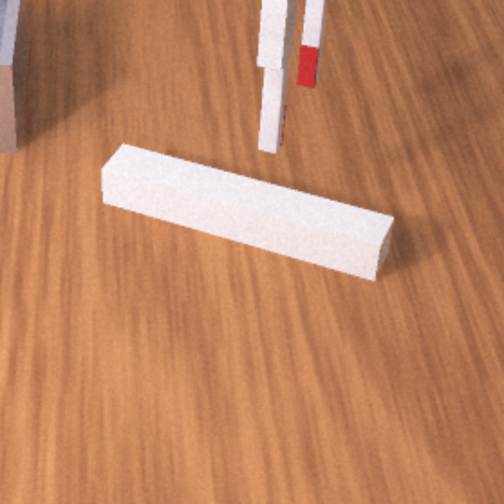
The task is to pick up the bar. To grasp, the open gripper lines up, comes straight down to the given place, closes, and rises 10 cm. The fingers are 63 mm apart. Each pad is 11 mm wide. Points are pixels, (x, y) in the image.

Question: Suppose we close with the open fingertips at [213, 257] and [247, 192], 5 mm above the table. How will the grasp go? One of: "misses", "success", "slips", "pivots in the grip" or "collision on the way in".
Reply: success
